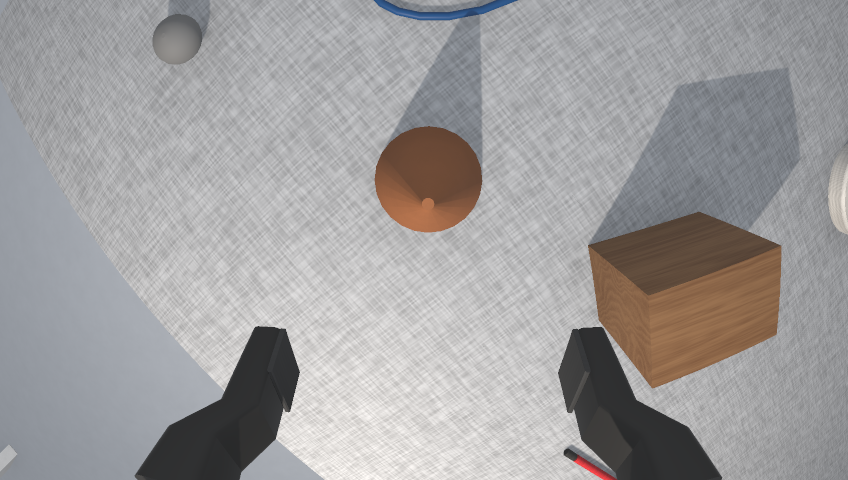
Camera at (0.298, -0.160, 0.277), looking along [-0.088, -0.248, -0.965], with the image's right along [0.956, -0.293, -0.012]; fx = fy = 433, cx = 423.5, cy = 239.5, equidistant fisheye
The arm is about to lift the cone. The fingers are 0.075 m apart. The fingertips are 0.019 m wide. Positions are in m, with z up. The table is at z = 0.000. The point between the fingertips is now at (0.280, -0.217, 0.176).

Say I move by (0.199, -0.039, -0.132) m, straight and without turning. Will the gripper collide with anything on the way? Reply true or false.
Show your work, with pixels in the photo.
Path of the gripper's tip: (429, 354) to (736, 204)
Height above the table: 0.176 m to 0.044 m
After 0.166 m, a finger hits the block at (760, 254).
Answer: true
